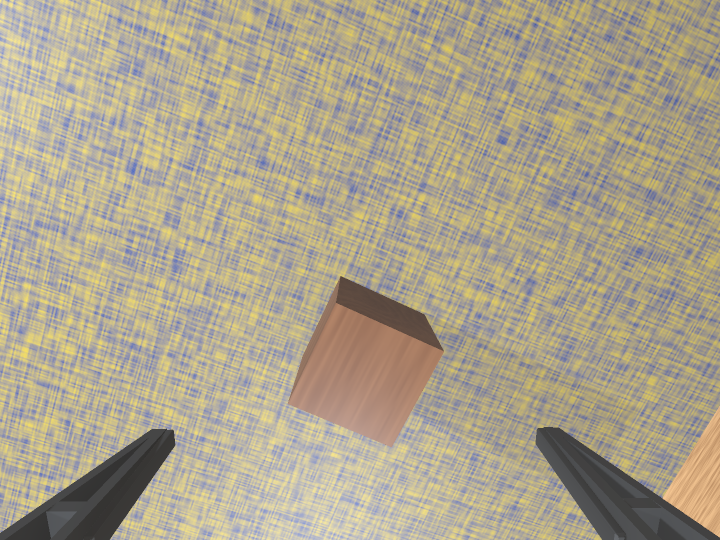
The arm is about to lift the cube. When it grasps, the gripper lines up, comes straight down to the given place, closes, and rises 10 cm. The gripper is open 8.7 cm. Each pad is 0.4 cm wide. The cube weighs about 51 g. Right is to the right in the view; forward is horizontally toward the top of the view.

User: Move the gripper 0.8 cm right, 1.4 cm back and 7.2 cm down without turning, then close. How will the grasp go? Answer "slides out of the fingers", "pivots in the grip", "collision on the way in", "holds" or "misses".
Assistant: holds

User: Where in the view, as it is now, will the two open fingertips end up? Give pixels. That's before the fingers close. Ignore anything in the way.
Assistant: [273, 363] and [478, 363]

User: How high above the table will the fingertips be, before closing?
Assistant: 2.4 cm
